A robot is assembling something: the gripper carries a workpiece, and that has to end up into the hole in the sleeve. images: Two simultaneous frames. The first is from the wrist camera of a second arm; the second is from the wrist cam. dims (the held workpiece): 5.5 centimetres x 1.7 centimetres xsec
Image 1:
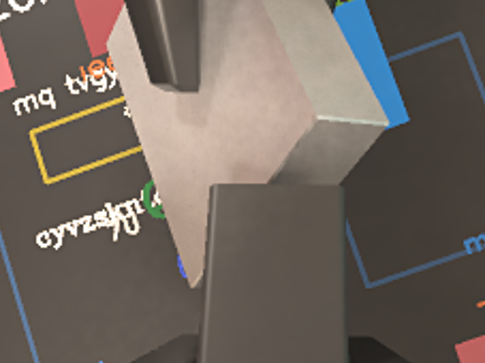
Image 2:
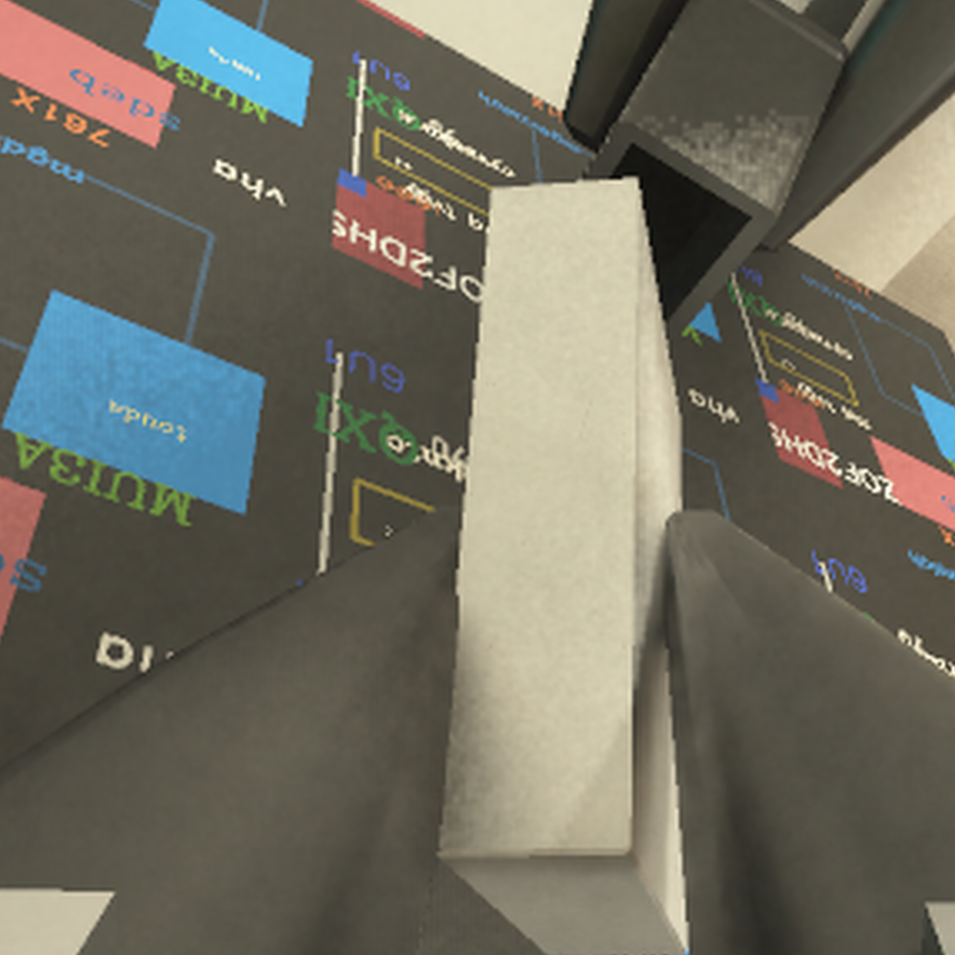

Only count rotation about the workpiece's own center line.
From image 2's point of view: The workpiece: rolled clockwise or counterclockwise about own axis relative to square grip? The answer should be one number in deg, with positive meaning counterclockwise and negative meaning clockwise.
8.4
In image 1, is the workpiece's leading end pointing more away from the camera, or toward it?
toward
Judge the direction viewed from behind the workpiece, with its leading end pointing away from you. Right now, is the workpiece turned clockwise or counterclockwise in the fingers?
counterclockwise
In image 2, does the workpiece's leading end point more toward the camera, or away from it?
away
